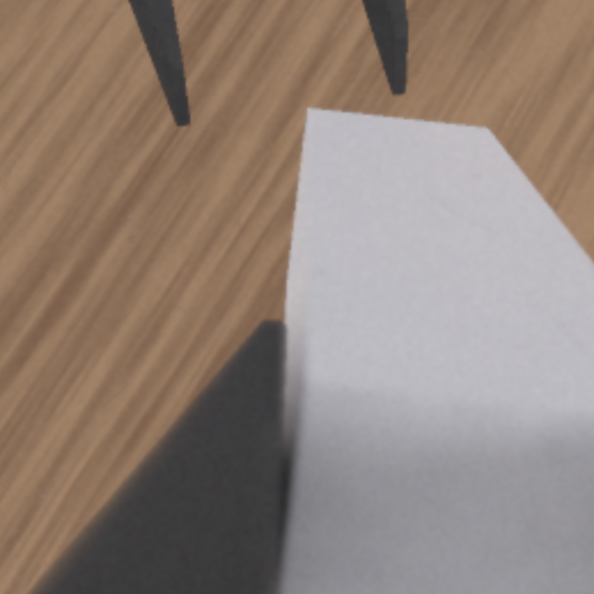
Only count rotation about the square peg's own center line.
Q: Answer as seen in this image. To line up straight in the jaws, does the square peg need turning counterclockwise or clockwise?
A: Counterclockwise
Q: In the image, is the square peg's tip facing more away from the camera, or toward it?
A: Away
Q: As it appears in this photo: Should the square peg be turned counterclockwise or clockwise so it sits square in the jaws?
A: Counterclockwise
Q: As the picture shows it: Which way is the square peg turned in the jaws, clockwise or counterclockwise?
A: Clockwise
